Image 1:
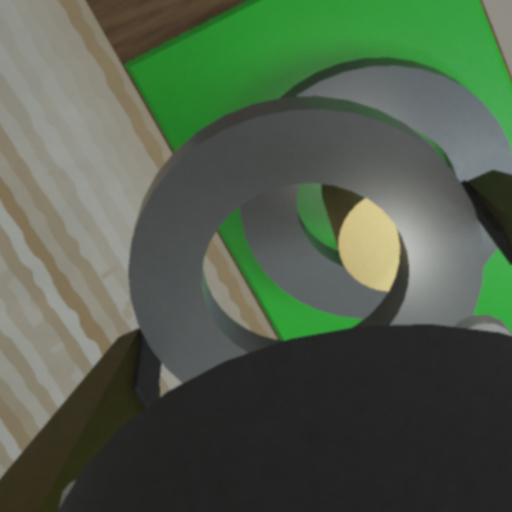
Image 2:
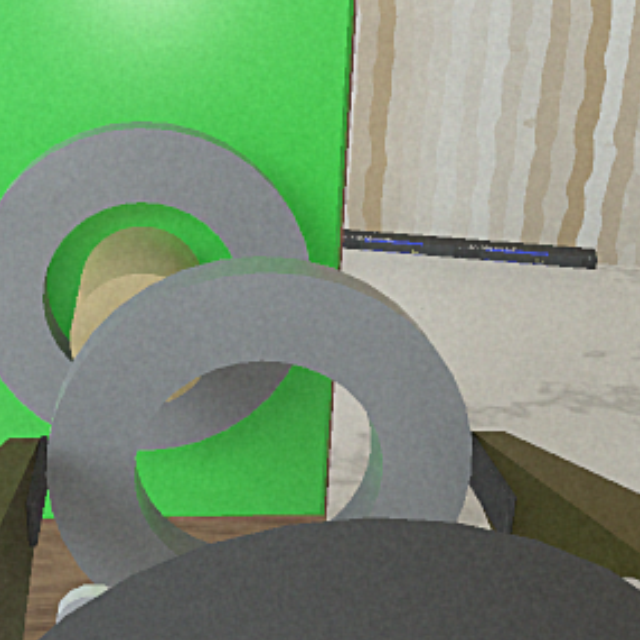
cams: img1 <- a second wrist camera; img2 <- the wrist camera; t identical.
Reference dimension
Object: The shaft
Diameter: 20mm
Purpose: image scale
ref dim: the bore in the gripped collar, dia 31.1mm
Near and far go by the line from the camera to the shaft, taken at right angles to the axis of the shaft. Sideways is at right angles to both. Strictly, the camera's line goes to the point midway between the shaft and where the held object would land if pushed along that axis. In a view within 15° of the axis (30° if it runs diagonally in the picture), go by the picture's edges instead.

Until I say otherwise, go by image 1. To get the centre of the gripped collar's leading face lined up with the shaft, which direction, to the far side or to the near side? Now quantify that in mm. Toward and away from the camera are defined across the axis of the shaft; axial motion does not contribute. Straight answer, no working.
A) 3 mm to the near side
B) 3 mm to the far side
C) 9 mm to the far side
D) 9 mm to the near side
C
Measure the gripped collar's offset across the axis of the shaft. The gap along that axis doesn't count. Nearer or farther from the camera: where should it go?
farther
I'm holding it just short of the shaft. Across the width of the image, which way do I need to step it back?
To the right.
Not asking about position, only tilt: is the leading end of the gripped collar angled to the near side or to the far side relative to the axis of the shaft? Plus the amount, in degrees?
0°
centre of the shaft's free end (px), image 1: (396, 240)
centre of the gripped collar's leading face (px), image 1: (300, 257)
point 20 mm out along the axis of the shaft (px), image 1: (425, 302)
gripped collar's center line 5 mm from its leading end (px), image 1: (304, 273)
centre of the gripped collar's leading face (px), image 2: (252, 449)
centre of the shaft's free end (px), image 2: (141, 341)
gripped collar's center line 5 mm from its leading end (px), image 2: (256, 468)
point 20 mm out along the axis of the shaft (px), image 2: (140, 405)
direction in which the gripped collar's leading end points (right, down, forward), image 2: [0.01, -0.36, 0.93]
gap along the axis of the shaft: 12 mm
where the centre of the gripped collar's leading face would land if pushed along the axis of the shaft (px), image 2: (244, 409)
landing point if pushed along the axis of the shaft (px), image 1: (294, 225)
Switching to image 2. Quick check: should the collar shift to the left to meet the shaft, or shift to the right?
It should shift to the left.
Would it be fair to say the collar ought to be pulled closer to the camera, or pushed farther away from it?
pulled
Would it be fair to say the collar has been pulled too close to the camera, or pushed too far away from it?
pushed
